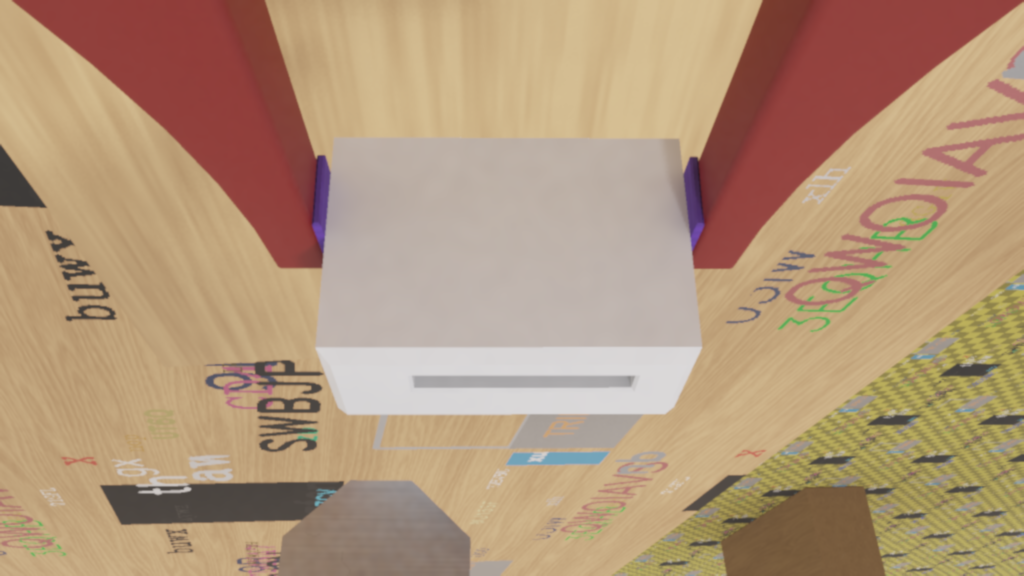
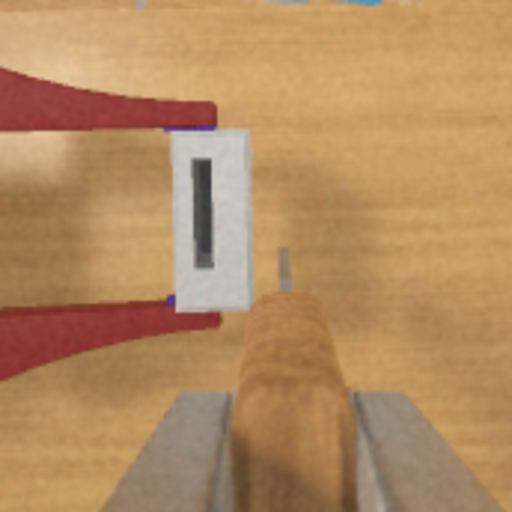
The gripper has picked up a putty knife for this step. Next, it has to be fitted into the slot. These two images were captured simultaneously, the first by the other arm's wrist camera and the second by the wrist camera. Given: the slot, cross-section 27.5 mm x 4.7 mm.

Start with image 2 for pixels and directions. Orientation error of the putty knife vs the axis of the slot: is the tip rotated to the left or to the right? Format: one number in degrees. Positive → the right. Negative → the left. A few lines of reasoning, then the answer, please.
Tip at (284, 293)
50 mm back along its center line: (287, 349)
If it were straight, that would be at (295, 345)
The difference has a component of 7.8 px to the left
At about 5.48 px/mm, that's 7.8 / 5.48 = 1.4 mm
Its rear end leans asin(1.4 / 50) = 2° that way, so its tip points to the right
=> 2
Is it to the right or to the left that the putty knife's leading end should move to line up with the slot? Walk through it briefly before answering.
Tip at (284, 293), slot at (202, 214)
Gap along the axis ≈ 6.6 mm
Pushed straight in, it lands at (283, 288)
Its miss has a component of 80.4 px to the right
Scale that way ≈ 3.99 px/mm
Offset = 80.4 / 3.99 = 20.2 mm
=> left
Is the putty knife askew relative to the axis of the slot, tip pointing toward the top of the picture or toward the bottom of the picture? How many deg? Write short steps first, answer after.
Tip at (284, 293)
50 mm back along its center line: (287, 349)
If it were straight, that would be at (295, 345)
The difference has a component of 4.7 px toward the bottom of the picture
At about 5.51 px/mm, that's 4.7 / 5.51 = 0.9 mm
Its rear end leans asin(0.9 / 50) = 1° that way, so its tip points toward the top of the picture
=> 1 degree up
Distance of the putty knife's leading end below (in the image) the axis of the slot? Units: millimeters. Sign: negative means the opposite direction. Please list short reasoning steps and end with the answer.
Tip at (284, 293), slot at (202, 214)
Gap along the axis ≈ 6.6 mm
Pushed straight in, it lands at (283, 288)
Its miss has a component of 74.5 px toward the bottom of the picture
Scale that way ≈ 3.99 px/mm
Offset = 74.5 / 3.99 = 18.7 mm
=> 18.7
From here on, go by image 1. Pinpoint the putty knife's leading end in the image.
(381, 481)
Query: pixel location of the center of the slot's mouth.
(523, 384)
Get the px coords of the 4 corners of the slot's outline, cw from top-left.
(411, 377), (636, 376), (631, 390), (414, 391)
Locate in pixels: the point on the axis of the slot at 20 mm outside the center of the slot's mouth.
(526, 546)
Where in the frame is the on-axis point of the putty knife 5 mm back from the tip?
(379, 517)
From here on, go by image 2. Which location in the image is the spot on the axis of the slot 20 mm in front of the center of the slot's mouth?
(197, 222)
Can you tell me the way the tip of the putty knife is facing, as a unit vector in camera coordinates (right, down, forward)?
[0.00, 0.00, 1.00]
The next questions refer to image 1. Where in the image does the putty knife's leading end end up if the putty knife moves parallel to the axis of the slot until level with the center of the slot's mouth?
(383, 436)
